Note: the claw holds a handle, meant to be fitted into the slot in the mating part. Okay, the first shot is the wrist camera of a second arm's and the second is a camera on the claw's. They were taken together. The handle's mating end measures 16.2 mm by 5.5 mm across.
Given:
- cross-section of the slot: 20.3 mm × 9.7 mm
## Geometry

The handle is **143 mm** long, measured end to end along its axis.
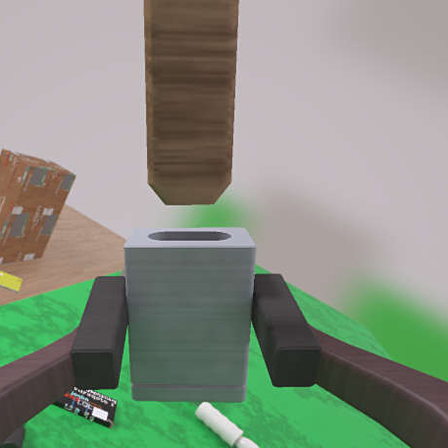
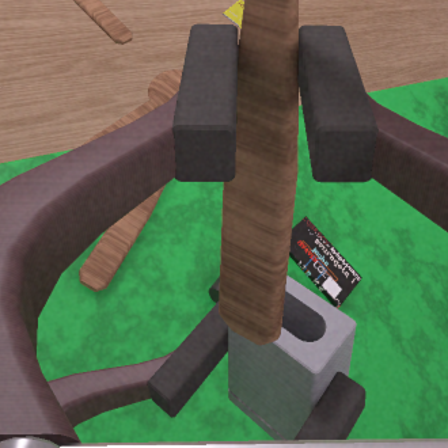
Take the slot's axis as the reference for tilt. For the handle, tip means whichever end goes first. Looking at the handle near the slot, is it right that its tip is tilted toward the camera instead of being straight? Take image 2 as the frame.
Yes
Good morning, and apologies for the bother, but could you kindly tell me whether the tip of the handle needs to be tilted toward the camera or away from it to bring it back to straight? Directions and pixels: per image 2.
Away
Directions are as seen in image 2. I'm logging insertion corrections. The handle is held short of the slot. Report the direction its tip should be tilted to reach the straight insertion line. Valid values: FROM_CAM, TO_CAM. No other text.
FROM_CAM
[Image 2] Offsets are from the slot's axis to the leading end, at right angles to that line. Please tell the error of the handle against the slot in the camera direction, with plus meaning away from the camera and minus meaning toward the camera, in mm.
-14 mm
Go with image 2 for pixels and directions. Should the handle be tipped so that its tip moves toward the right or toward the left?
Its tip should move toward the right.
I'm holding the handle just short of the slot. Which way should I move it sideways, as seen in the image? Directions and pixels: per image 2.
Right.
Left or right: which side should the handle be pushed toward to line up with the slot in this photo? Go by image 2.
right
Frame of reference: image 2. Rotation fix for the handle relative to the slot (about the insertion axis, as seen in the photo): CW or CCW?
CW
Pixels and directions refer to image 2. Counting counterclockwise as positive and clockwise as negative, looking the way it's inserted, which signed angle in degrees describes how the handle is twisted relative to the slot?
10°
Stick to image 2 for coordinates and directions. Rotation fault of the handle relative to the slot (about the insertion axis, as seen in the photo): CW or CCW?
CCW
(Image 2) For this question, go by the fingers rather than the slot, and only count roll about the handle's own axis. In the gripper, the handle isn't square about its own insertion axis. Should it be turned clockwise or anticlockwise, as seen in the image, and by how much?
anticlockwise, 31°
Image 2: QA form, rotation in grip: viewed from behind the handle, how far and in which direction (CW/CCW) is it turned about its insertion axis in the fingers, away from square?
31° CW
